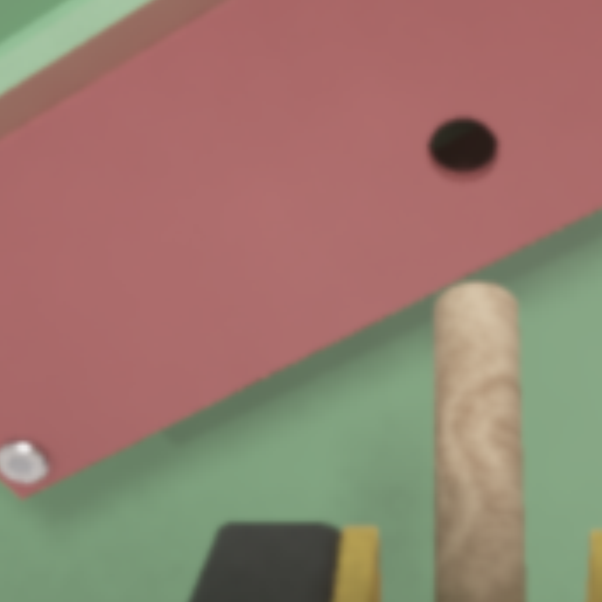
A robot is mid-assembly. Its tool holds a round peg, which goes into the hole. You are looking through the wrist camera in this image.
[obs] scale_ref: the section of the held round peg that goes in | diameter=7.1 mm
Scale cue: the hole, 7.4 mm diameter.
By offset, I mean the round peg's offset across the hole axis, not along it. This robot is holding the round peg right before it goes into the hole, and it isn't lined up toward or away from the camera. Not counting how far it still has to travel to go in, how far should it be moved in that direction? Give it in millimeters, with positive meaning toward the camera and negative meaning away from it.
-3.4 mm
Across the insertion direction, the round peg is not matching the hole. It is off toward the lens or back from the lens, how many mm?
Toward the lens, 3.4 mm.
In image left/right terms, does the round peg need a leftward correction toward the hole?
Yes
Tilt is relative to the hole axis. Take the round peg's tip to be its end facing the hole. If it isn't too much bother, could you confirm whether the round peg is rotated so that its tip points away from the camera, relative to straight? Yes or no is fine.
No
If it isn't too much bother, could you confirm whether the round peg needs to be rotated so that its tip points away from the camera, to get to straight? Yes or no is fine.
Yes
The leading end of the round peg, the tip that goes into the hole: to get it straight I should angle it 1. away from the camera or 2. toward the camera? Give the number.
1
